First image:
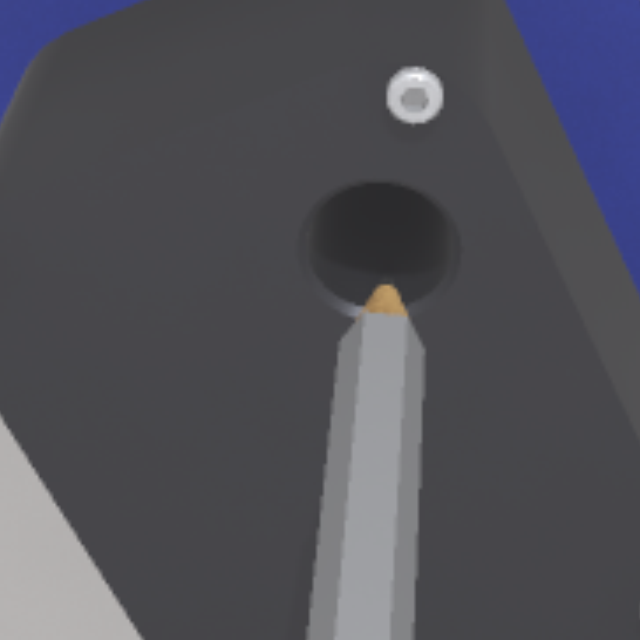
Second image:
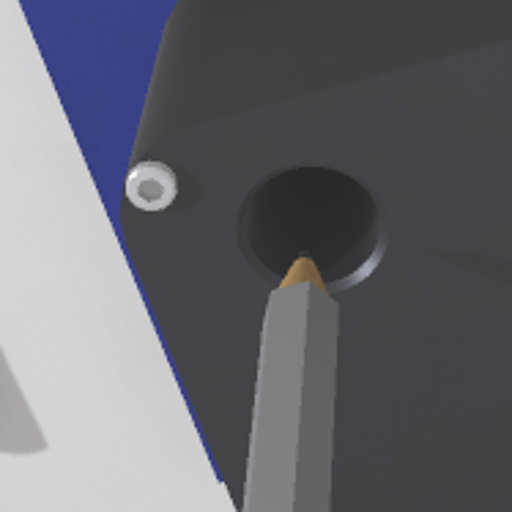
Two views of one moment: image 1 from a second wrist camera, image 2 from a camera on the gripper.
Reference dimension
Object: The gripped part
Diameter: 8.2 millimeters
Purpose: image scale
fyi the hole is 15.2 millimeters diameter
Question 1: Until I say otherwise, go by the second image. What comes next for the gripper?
It's lined up and straight, so guide it straight in.
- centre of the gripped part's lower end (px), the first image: (387, 279)
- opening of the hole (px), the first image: (379, 251)
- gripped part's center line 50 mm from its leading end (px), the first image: (363, 603)
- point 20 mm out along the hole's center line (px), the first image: (370, 355)
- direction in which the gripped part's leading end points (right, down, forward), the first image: [0.00, -0.45, 0.89]
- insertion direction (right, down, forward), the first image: [0.00, -0.45, 0.89]
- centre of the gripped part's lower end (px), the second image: (305, 253)
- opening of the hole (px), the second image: (312, 230)
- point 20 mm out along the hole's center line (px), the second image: (305, 327)
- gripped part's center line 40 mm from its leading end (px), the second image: (288, 480)
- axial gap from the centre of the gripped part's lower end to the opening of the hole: 6.9 mm
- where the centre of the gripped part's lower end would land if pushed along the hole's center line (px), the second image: (307, 221)
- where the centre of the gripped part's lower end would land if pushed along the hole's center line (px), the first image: (389, 246)
